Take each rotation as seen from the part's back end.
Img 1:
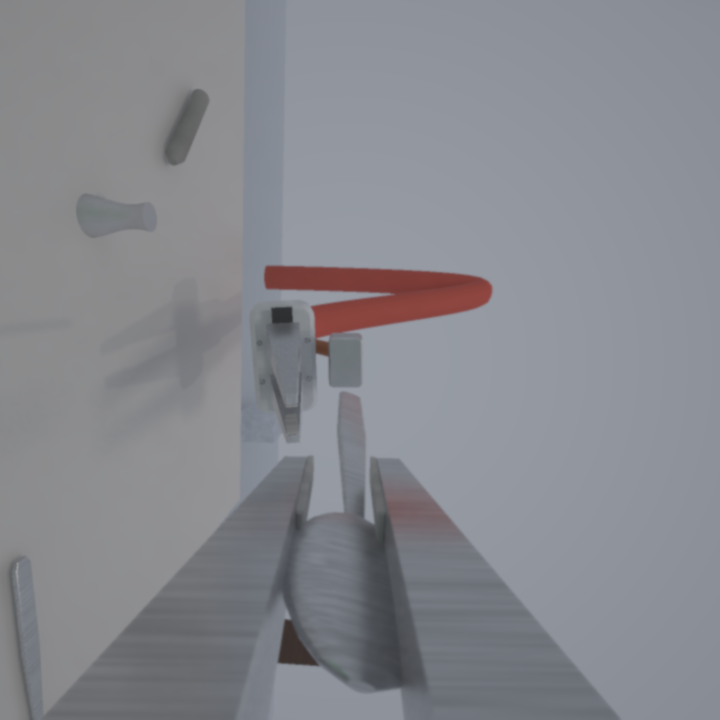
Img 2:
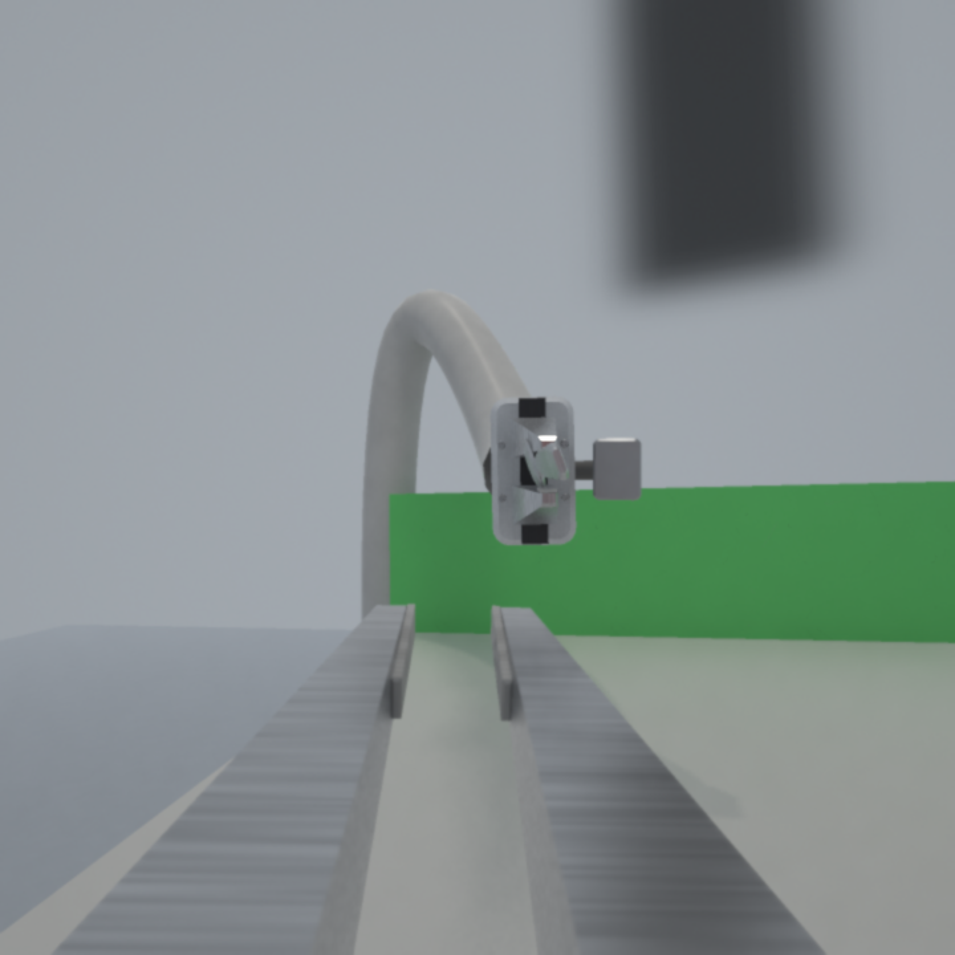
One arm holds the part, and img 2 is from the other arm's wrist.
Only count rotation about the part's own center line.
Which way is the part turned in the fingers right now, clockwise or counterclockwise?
Clockwise
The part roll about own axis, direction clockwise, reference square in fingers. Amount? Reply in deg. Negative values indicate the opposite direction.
19
